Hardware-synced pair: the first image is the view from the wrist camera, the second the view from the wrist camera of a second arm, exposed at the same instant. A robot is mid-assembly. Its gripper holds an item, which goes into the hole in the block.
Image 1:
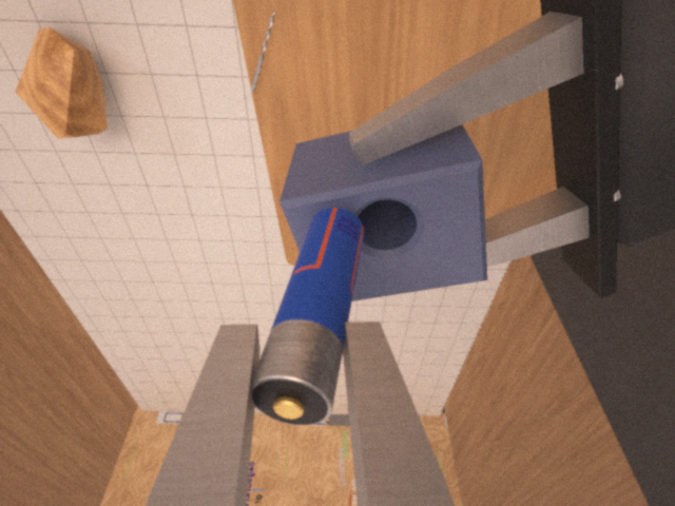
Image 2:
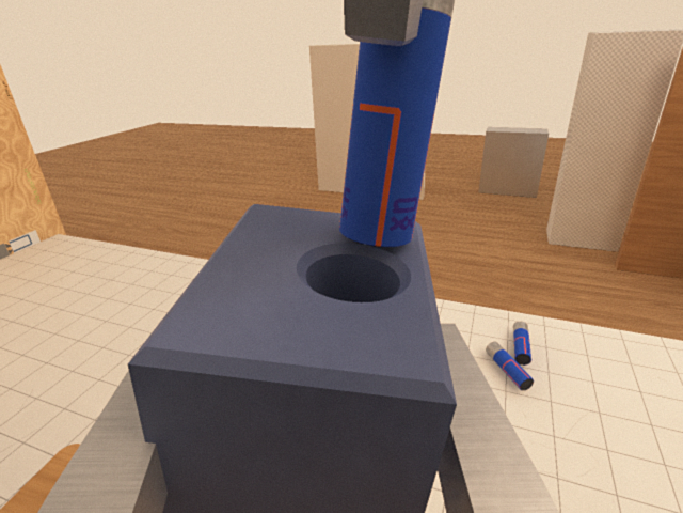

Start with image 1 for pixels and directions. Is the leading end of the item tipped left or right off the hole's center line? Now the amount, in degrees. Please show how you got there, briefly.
Leading end at [337, 230]
50 mm back along its center line: [289, 404]
If it were straight, that would be at [325, 405]
The difference has a component of 36.6 px left
At about 6.05 px/mm, that's 36.6 / 6.05 = 6.0 mm
Its rear end leans asin(6.0 / 50) = 7° that way, so its leading end points right
=> 7° right
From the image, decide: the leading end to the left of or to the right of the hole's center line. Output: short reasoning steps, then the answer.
Leading end at [337, 230], hole at [386, 229]
Gap along the axis ≈ 0.9 mm
Pushed straight in, it lands at [337, 228]
Its miss has a component of 49.2 px left
Scale that way ≈ 3.81 px/mm
Offset = 49.2 / 3.81 = 12.9 mm
=> left
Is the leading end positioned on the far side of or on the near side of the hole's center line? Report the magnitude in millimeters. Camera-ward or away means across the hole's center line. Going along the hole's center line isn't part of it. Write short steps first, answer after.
Image 1: leading end at [337, 230], hole at [386, 229]
Image 2: leading end at [375, 234], hole at [353, 269]
Let g be the gap along the axis, d the offset away from image 1's camera, and s the offset to the right in image 1
s ≈ -12.9 mm
In image 1 it looks -1.3 mm out along the axis: 0.58 g + 0.81 d + 0.09 s = -1.3
In image 2 it looks 7.1 mm out along the axis: 0.86 g + 0.1 d - 0.5 s = 7.1
Solving: g = 0.8 mm, d = -0.8 mm
=> 0.8 mm to the near side
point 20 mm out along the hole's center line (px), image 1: [391, 280]
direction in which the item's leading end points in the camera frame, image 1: [0.15, -0.61, 0.78]
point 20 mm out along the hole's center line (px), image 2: [366, 152]
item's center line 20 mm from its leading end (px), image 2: [390, 128]
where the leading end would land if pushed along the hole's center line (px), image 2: [374, 238]
